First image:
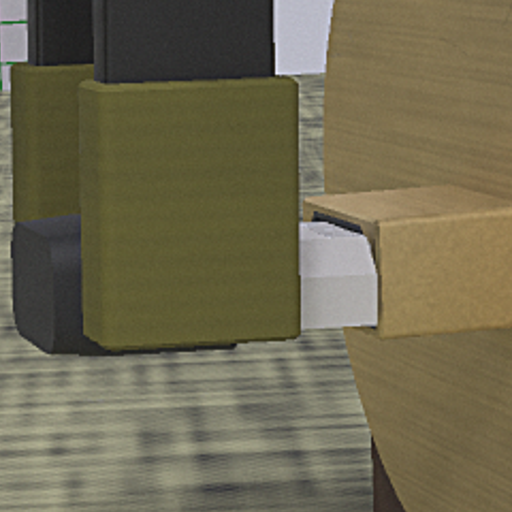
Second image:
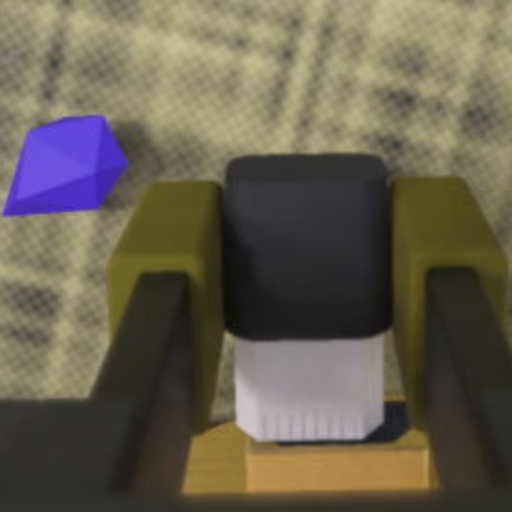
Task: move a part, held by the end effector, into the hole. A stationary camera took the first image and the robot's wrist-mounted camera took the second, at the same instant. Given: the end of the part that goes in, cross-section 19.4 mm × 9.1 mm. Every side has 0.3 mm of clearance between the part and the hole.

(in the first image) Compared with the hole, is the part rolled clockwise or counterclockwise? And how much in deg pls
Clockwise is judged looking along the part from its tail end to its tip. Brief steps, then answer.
Across its tip, its midline runs from (346, 228) to (347, 311)
Matched to the hole, that would run from (346, 228) to (347, 311)
So it's rolled about 0°
=> 0°

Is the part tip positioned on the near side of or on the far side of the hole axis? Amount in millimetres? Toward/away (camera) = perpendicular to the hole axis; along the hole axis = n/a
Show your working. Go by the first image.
The first image: tip at (346, 270), hole at (339, 266)
The second image: tip at (309, 421), hole at (335, 423)
Let g be the gap along the axis, d the offset away from the first image's camera, and s the offset downward in the first image
s ≈ 0.5 mm
In the first image it looks -0.8 mm out along the axis: 0.94 g + 0.34 d = -0.8
In the second image it looks -3.4 mm across the axis (right is positive): 0.98 d - 0.19 s = -3.4
Solving: g = 0.4 mm, d = -3.4 mm
=> Near side, 3.4 mm
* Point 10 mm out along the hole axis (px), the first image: (252, 274)
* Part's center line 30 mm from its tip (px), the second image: (306, 207)
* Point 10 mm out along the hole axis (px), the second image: (333, 352)
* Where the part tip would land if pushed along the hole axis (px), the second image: (309, 424)
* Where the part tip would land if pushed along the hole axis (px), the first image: (350, 269)

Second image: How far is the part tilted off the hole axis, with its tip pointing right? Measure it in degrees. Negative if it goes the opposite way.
-1

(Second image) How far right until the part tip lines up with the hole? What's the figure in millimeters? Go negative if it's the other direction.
3.4

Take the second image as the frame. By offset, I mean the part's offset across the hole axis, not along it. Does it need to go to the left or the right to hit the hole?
right

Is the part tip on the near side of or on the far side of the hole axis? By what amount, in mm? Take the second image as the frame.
Near side, 0.1 mm
